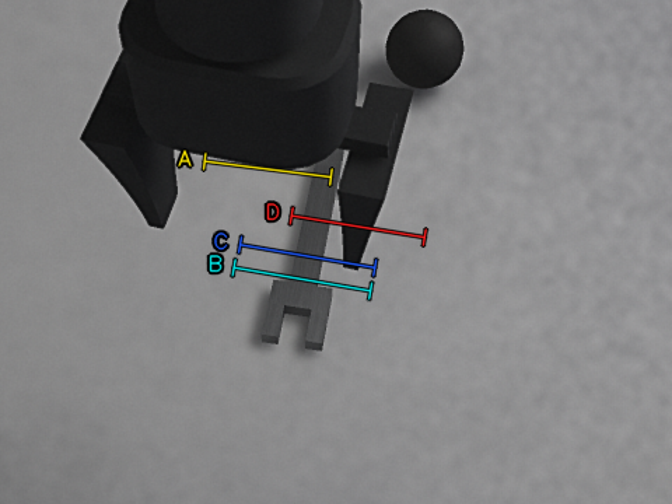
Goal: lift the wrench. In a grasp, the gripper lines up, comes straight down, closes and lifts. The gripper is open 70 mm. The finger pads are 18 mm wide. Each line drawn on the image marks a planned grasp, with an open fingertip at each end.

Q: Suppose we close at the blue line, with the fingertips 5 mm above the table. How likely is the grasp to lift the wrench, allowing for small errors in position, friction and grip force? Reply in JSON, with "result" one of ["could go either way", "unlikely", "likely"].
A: {"result": "likely"}
